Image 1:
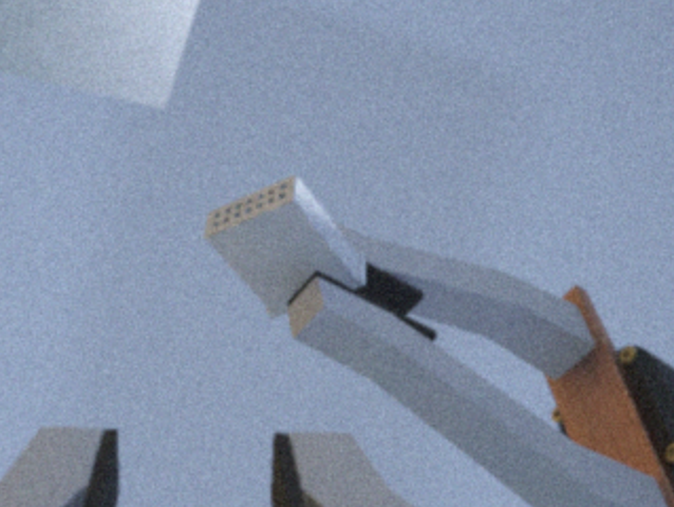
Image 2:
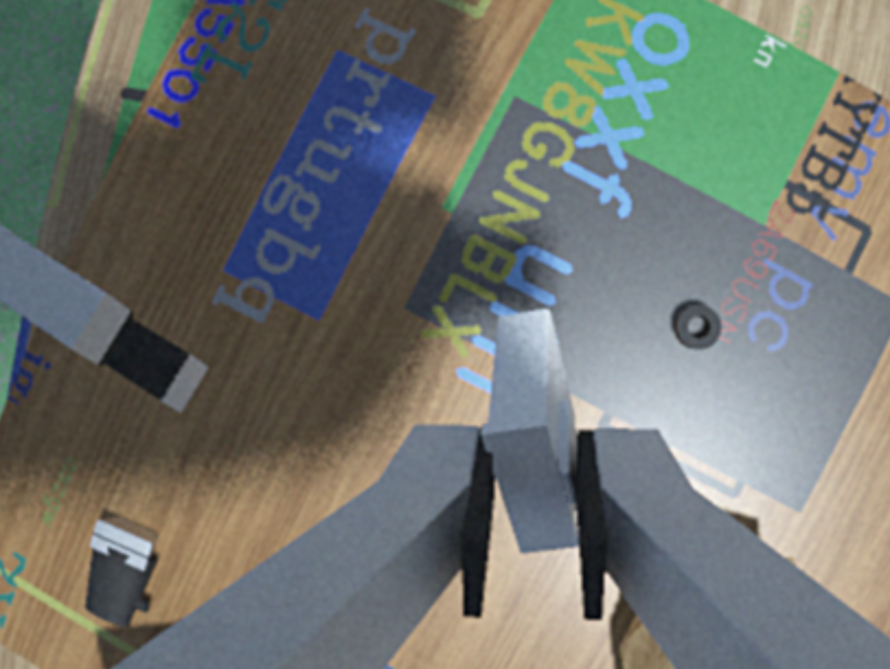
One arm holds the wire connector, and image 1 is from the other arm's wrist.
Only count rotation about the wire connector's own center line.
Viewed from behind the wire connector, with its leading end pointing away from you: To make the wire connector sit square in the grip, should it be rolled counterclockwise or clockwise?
Clockwise

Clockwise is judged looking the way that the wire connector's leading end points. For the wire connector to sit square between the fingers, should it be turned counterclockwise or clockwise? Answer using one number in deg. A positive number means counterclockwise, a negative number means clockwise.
-13

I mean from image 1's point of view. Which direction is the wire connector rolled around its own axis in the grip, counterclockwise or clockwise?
Clockwise

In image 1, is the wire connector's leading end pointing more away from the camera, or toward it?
Toward
